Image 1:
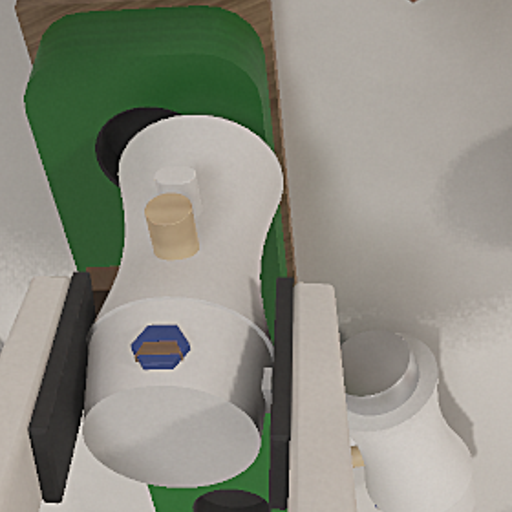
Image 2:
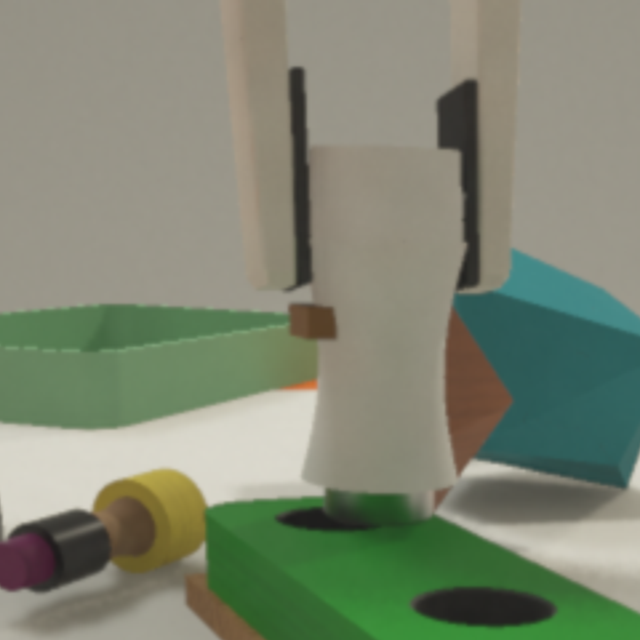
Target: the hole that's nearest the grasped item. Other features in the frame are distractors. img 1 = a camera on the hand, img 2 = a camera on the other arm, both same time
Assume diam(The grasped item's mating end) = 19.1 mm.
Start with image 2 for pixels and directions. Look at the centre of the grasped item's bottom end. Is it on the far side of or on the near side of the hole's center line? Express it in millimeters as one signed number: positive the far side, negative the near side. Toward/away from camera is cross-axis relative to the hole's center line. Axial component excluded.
+2.7
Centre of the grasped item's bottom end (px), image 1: (204, 156)
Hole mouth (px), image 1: (155, 155)
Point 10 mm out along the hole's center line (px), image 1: (148, 195)
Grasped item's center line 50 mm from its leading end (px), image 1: (177, 389)
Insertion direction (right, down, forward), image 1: [0.03, -0.77, 0.64]
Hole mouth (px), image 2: (333, 518)
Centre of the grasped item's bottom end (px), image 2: (378, 515)
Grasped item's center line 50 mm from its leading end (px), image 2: (383, 207)
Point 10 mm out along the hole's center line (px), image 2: (333, 460)
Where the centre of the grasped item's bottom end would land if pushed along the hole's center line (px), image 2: (378, 516)
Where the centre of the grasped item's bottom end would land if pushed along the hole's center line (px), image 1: (204, 155)
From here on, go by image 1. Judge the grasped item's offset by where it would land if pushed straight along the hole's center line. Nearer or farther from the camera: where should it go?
farther
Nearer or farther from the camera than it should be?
nearer
